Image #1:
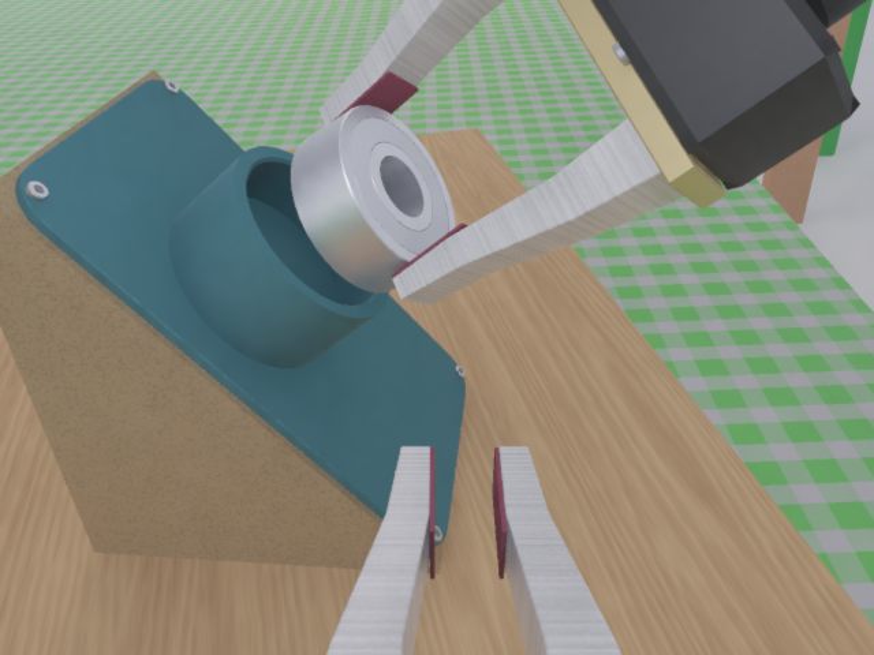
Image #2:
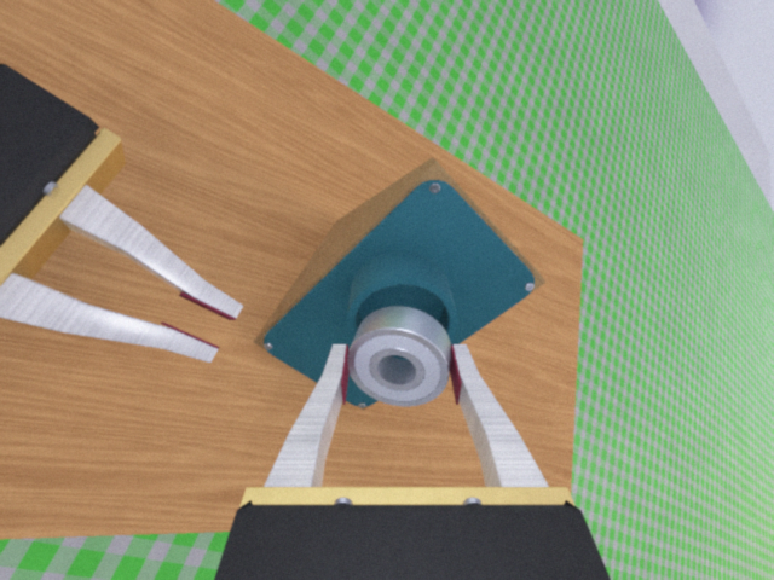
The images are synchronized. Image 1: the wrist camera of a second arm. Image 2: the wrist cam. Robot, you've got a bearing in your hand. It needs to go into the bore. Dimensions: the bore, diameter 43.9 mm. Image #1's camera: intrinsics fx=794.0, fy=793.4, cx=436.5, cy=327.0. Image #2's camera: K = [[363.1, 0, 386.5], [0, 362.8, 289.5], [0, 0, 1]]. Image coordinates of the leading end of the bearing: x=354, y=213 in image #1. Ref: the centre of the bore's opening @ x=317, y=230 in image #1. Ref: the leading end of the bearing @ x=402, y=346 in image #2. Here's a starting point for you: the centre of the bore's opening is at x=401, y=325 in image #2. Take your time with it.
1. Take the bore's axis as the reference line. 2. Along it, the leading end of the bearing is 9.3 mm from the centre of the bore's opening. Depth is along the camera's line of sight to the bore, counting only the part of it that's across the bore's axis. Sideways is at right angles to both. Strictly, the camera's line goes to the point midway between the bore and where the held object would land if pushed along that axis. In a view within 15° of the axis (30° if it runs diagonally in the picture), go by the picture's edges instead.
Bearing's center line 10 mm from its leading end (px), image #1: x=384, y=196
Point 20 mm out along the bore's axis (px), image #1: x=373, y=184
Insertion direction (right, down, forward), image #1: [-0.74, 0.51, 0.44]
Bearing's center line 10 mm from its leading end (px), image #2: x=399, y=360
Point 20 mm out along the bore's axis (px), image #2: x=403, y=354
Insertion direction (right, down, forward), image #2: [0.00, -0.54, 0.84]
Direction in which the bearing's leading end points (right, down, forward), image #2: [0.19, -0.51, 0.84]
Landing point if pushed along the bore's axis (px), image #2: x=401, y=333
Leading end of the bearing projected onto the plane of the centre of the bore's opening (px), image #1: x=329, y=233
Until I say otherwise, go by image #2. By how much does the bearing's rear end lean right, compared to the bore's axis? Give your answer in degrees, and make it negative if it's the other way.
-11
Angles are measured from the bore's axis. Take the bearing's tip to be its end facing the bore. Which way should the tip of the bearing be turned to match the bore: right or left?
Left
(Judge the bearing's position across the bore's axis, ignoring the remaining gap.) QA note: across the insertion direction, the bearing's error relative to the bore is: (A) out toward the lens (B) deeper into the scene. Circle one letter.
B
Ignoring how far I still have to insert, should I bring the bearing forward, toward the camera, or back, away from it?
I should bring it forward.
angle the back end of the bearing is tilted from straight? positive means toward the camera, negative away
+3°
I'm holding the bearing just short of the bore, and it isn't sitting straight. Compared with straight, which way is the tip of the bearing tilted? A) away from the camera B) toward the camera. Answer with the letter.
A
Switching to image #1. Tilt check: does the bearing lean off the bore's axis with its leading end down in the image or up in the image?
Up
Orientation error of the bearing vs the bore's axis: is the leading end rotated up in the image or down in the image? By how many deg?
8° up
